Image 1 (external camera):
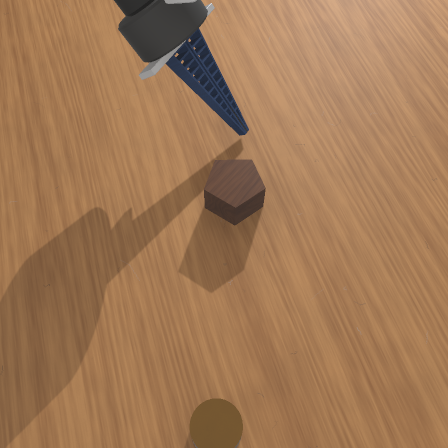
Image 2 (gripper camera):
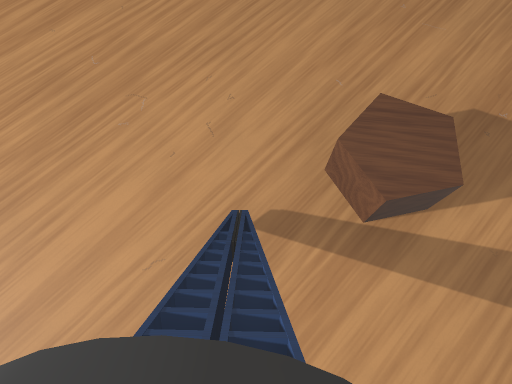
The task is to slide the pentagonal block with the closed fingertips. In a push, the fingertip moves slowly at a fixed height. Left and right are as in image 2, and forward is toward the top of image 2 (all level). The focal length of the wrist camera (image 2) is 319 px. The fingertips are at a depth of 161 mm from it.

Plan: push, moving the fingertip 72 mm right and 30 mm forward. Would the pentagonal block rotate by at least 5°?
Yes
